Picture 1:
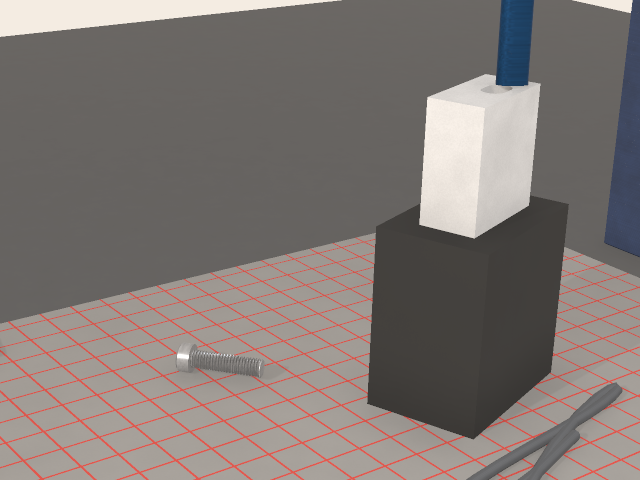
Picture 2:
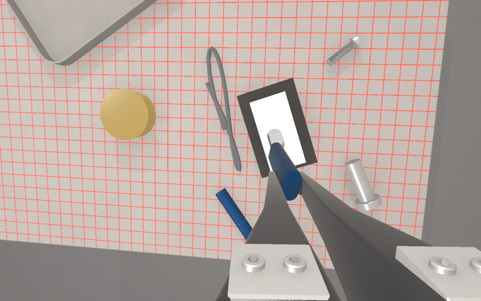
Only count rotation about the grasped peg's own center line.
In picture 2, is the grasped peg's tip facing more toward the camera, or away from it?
away
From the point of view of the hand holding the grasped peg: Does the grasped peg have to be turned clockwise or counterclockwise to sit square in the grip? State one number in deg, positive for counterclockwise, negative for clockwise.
11
